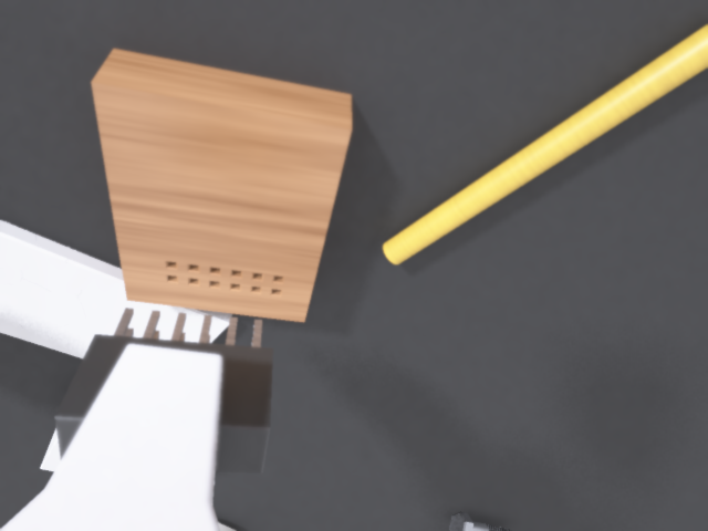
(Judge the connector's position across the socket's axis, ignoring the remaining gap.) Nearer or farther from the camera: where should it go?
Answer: farther
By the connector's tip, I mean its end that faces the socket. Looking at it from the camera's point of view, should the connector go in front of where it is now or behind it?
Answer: behind
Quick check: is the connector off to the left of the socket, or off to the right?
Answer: It's off to the left.
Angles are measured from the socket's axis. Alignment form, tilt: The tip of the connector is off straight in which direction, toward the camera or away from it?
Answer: The tip is off straight by 16.2° away from the camera.
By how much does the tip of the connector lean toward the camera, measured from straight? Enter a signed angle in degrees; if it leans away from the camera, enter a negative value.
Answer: -16.2°
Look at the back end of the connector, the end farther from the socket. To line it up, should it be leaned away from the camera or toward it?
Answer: Away
